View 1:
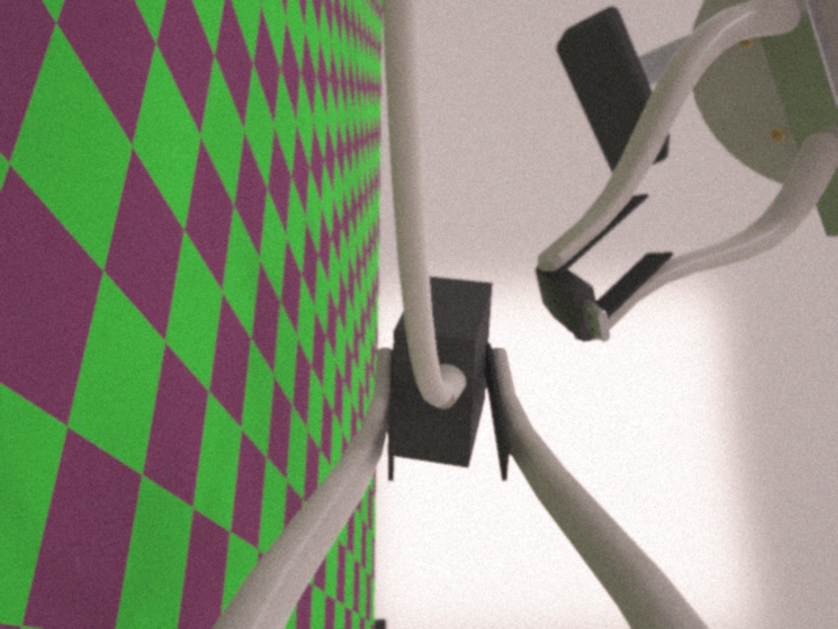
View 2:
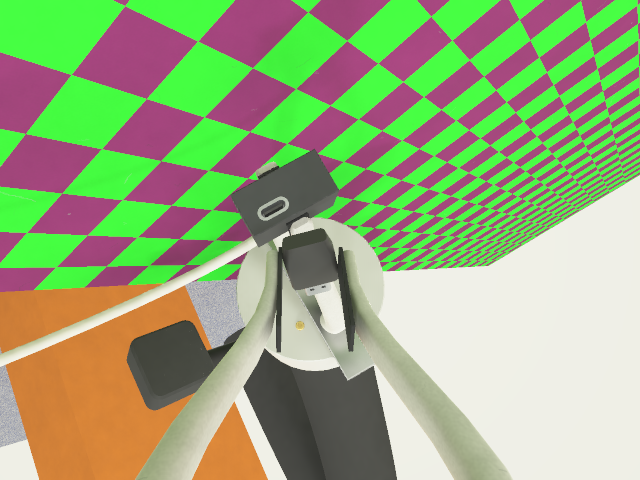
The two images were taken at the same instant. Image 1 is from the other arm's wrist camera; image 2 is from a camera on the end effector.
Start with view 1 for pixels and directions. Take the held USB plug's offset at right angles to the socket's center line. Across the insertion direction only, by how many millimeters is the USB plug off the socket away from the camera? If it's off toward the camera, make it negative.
-2 mm
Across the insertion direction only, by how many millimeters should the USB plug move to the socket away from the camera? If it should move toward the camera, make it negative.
+2 mm
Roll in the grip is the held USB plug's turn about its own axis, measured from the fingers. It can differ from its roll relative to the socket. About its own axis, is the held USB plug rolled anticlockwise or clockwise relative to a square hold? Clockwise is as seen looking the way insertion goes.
anticlockwise
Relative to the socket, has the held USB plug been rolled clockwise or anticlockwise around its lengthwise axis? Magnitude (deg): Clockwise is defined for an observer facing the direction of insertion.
clockwise, 17°
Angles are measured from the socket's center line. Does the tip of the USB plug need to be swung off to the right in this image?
No.
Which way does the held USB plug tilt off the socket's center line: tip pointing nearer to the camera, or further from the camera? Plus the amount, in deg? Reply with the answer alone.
nearer, 7°
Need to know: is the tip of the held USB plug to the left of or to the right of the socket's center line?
right
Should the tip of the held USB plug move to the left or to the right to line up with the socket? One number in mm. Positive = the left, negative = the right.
30
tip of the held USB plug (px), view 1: [604, 327]
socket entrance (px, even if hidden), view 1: [467, 318]
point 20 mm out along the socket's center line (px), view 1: [480, 280]
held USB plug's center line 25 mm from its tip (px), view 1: [550, 286]
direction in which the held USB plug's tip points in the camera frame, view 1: [0.31, 0.40, -0.86]
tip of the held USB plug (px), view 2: [318, 290]
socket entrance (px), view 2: [273, 208]
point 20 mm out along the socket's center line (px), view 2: [271, 194]
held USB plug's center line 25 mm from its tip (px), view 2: [305, 243]
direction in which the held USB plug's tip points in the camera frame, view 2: [0.15, 0.60, 0.78]
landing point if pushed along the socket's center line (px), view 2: [318, 290]
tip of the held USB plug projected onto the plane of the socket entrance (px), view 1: [604, 331]
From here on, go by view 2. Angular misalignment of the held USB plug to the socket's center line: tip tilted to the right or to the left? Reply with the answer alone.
right
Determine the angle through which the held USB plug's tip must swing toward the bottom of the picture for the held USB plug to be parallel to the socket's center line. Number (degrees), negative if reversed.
-29
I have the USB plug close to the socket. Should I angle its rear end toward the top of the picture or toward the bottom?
Bottom
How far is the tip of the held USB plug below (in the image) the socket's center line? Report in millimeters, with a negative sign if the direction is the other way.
27
